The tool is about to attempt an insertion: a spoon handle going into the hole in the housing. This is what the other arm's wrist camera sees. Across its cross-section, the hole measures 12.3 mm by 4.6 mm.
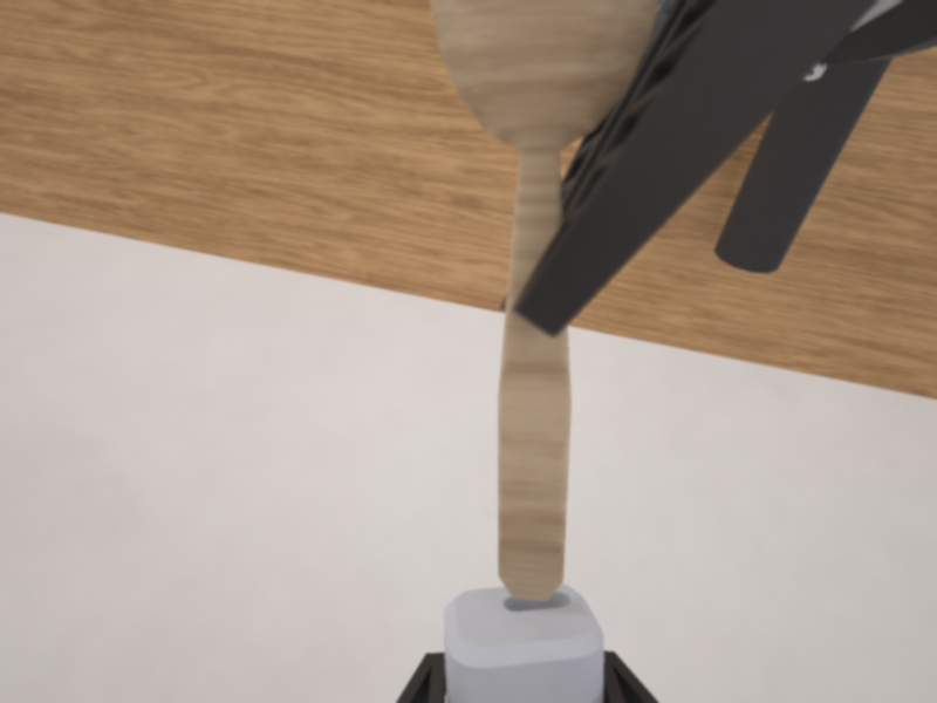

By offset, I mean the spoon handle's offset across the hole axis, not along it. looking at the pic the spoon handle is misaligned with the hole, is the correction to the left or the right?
to the right
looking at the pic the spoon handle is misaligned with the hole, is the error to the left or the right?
to the left
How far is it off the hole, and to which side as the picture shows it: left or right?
1.2 mm to the left
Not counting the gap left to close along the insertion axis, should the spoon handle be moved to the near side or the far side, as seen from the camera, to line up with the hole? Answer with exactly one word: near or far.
far
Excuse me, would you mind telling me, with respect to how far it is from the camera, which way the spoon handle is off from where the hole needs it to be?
Too near the camera
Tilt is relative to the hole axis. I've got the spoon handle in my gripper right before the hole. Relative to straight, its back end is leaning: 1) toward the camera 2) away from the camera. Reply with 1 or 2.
1
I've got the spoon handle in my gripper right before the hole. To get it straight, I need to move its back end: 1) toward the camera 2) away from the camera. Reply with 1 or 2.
2
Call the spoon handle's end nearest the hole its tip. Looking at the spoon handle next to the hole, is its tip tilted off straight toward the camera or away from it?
Its tip is tilted off away from the camera.
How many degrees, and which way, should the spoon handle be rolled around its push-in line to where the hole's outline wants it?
15° counterclockwise.
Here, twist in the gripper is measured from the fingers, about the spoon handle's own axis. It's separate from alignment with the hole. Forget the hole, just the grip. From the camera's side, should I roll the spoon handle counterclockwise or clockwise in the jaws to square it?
counterclockwise
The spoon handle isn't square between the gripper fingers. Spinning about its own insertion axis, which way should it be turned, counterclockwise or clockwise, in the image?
counterclockwise
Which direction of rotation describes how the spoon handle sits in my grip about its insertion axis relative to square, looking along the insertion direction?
Clockwise
